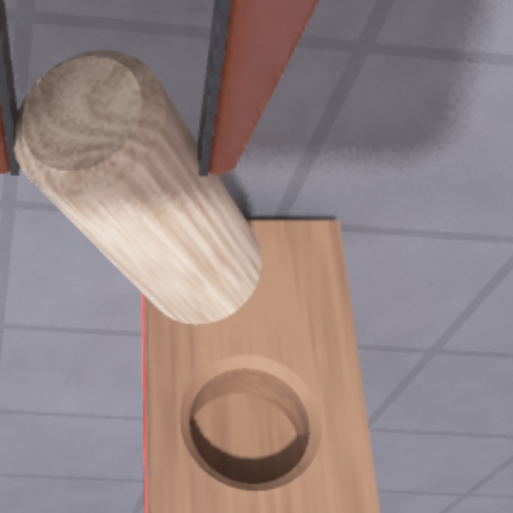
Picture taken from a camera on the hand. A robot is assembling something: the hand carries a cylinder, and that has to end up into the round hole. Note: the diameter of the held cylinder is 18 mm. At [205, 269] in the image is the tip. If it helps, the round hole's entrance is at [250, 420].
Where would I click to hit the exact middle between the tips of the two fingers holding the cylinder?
[109, 160]
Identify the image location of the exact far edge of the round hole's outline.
[261, 366]
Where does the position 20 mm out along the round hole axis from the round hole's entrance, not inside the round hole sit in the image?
[264, 374]
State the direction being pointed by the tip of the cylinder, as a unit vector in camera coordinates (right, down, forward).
[0.33, 0.42, 0.84]
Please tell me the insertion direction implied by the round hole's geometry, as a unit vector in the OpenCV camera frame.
[-0.01, 0.57, 0.82]
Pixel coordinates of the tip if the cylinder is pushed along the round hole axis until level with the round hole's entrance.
[188, 382]
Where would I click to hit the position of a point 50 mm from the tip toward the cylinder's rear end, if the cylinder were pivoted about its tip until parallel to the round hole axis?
[239, 47]
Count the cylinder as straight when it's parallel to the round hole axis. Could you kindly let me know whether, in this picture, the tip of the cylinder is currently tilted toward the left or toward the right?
The tip is tilted toward the right.
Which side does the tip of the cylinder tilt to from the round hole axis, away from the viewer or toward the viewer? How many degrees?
Away, 13°
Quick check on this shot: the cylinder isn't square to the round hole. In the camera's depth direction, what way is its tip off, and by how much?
Away from the camera, 13°
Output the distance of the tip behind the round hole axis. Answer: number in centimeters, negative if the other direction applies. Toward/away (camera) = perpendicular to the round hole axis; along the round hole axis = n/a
0.42
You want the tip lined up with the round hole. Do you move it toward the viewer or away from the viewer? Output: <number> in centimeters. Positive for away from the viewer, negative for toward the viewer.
-0.42
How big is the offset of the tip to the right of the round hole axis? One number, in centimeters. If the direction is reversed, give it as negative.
-1.23
